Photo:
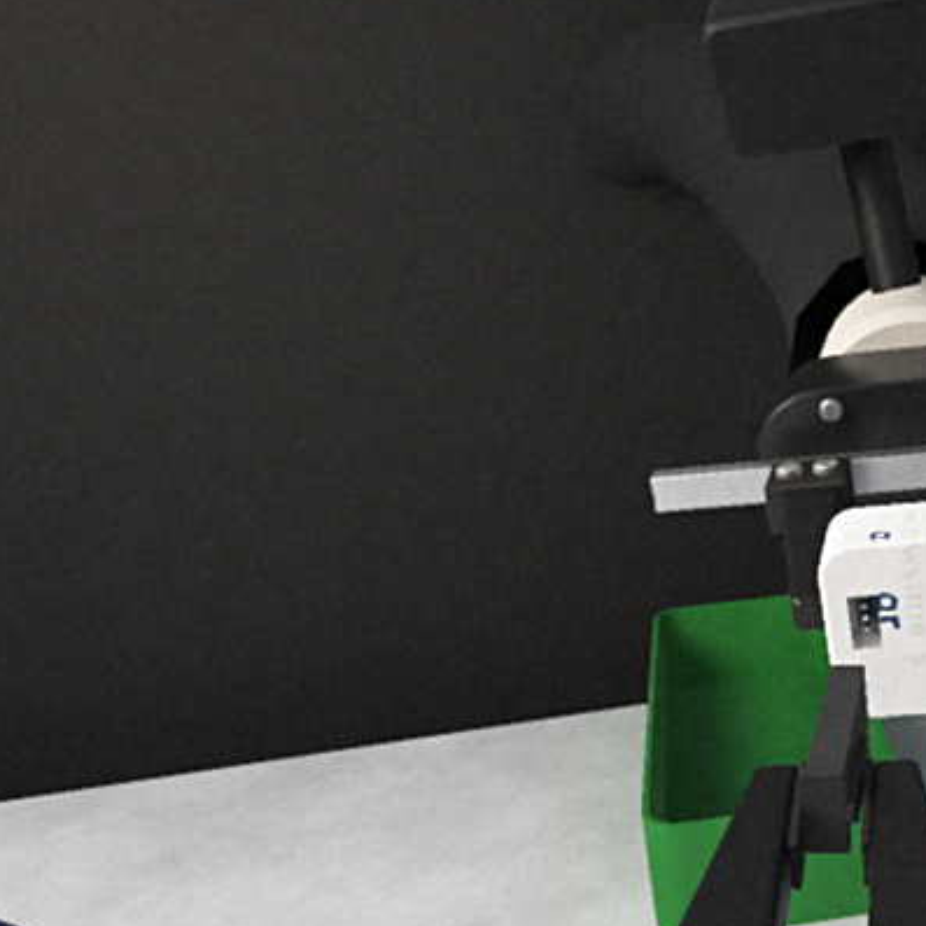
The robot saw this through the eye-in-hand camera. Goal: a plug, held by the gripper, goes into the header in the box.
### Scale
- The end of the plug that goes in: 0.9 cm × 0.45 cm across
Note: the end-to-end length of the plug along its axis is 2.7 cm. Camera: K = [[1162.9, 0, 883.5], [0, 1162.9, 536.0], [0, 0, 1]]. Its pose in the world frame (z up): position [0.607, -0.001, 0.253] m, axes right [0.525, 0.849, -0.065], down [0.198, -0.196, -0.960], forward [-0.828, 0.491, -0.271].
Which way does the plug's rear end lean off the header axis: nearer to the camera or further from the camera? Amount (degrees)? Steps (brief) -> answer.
Tip at [850, 693]
20 mm back along its center line: [832, 778]
If it were straight, that would be at [839, 778]
The difference has a component of 1.2 px further from the camera
At about 7.08 px/mm, that's 1.2 / 7.08 = 0.2 mm
Its rear end leans asin(0.2 / 20) = 1° that way, so its tip points nearer to the camera
So: Further, 1°
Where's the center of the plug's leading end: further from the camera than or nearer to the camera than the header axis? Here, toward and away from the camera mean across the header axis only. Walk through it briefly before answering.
Tip at [850, 693], header at [864, 622]
Gap along the axis ≈ 28.4 mm
Pushed straight in, it lands at [862, 602]
Its miss has a component of 19.5 px nearer to the camera
Scale that way ≈ 5.68 px/mm
Offset = 19.5 / 5.68 = 3.4 mm
So: Nearer
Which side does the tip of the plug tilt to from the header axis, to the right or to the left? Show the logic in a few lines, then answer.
Tip at [850, 693]
20 mm back along its center line: [832, 778]
If it were straight, that would be at [839, 778]
The difference has a component of 7.1 px to the left
At about 8.39 px/mm, that's 7.1 / 8.39 = 0.8 mm
Its rear end leans asin(0.8 / 20) = 2° that way, so its tip points to the right
So: Right
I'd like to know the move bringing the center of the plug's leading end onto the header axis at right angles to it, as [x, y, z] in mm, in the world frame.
[-0.3, 0.3, -3.5]
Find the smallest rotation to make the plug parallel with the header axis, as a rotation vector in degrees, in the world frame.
[0, 0, 2]
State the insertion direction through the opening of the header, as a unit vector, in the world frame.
[-0.82, 0.56, 0.11]
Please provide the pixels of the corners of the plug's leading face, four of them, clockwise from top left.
[831, 664], [864, 663], [869, 721], [836, 722]
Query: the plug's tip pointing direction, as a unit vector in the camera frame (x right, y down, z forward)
[0.08, -0.38, 0.92]
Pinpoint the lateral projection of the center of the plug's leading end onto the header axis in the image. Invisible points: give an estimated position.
[853, 715]
